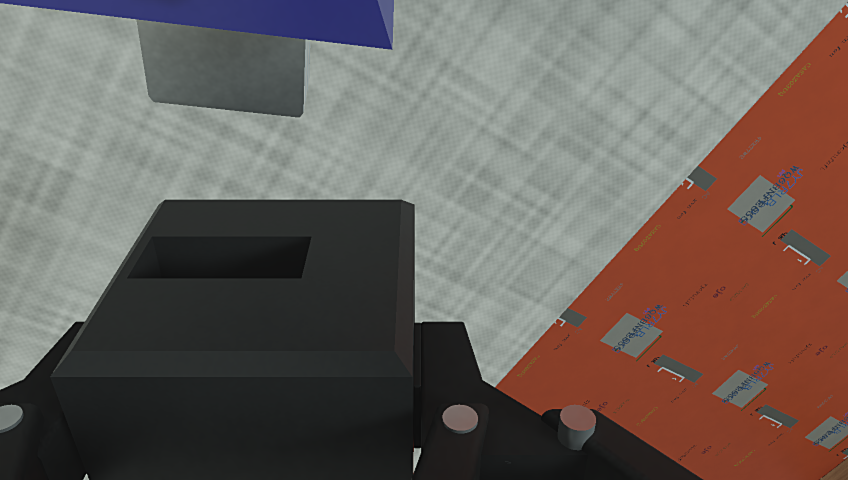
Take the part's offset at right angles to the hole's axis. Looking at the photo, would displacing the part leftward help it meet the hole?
Yes
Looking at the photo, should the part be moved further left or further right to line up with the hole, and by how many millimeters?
Further left, 5.2 mm
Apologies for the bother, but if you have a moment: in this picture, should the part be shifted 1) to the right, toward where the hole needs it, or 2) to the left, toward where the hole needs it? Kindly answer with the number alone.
2
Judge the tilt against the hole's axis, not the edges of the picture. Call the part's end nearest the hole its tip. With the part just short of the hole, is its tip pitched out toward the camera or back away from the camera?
Back away from the camera
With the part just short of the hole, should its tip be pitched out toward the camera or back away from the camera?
Out toward the camera
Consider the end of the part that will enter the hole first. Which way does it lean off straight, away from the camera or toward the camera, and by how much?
Away from the camera, 15°
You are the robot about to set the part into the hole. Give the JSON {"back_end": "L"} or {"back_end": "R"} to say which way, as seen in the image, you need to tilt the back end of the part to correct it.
{"back_end": "L"}
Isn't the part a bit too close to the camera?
No
